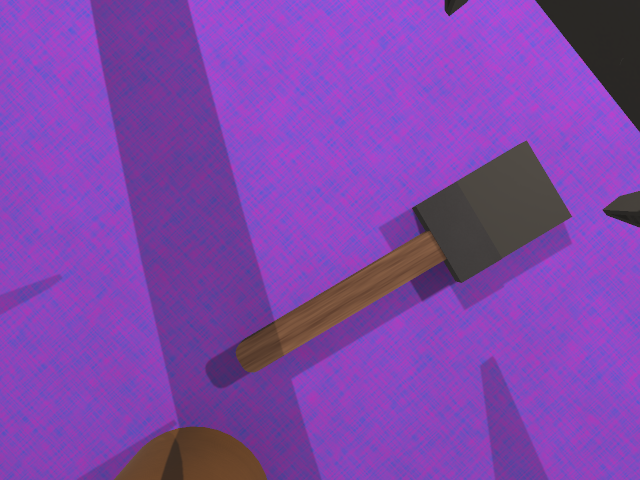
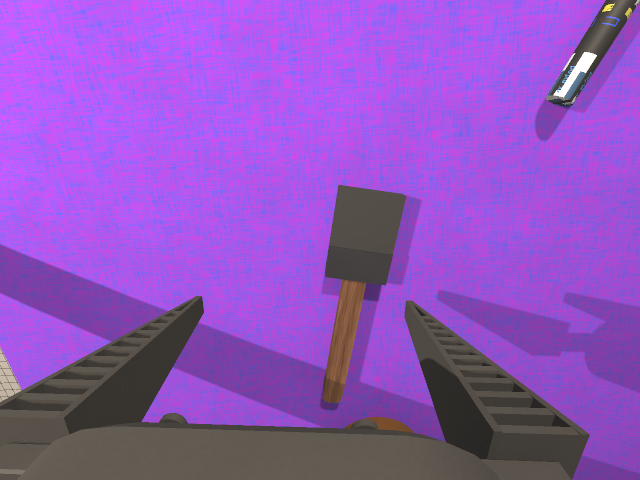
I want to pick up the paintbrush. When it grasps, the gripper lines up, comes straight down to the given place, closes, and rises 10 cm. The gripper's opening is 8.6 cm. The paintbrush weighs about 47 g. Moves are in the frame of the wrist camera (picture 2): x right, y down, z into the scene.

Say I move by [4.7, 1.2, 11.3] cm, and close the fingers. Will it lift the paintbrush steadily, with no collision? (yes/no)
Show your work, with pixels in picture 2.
Open fingertips: [315, 288] and [422, 290]
Their height above the table: 0.9 cm
Way in: clear.
The fingers overlap it by 0.3 cm from their tips.
Width at the pads: 1.8 cm
Once gripped, the pads press on it head-on.
Weight: about 47 g
Center of mass: [353, 283], 0.4 cm horizontally from the middle of where it's gripped
The pads can hold that.
Answer: yes

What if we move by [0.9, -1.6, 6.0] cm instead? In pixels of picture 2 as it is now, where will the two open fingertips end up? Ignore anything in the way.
[254, 259] and [392, 261]

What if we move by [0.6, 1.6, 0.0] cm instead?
[216, 340] and [418, 345]
